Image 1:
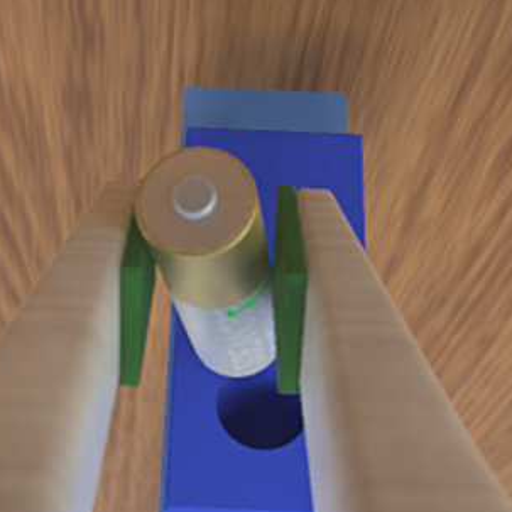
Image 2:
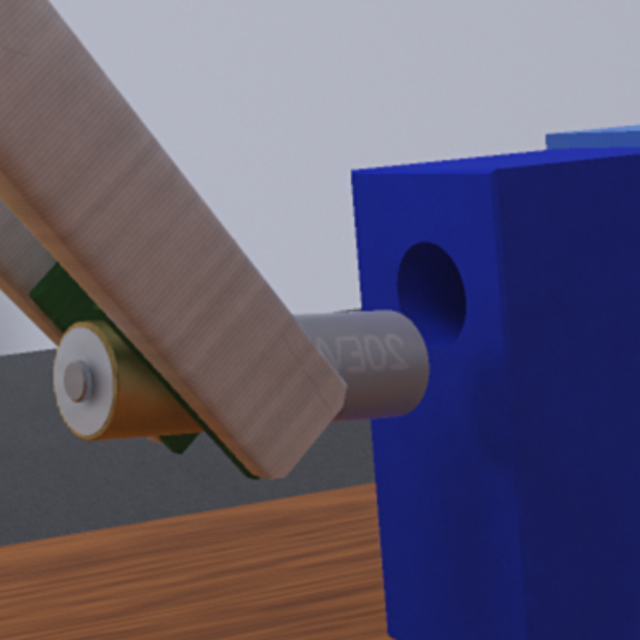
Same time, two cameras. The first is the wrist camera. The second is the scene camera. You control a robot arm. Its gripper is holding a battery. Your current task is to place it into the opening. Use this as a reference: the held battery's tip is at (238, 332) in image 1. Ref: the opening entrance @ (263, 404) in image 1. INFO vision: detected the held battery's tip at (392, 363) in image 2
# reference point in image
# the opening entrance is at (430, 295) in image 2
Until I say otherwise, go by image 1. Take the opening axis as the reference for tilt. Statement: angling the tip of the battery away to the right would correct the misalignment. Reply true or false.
false
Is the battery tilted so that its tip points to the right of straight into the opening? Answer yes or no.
yes
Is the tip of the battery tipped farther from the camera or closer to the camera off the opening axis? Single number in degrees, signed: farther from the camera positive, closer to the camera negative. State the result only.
7
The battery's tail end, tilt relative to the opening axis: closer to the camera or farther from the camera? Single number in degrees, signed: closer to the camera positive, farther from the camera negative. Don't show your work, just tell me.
7
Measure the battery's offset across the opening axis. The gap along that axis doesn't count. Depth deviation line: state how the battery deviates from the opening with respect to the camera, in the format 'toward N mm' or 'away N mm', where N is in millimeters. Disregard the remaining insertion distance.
away 7.2 mm
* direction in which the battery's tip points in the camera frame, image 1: [0.13, 0.38, 0.92]
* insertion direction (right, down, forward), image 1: [-0.01, 0.47, 0.88]
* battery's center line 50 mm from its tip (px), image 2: (82, 381)
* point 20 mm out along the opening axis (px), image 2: (309, 312)
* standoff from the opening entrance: 10.7 mm
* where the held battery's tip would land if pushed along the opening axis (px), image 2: (456, 353)
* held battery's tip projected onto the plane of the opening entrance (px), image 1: (235, 359)
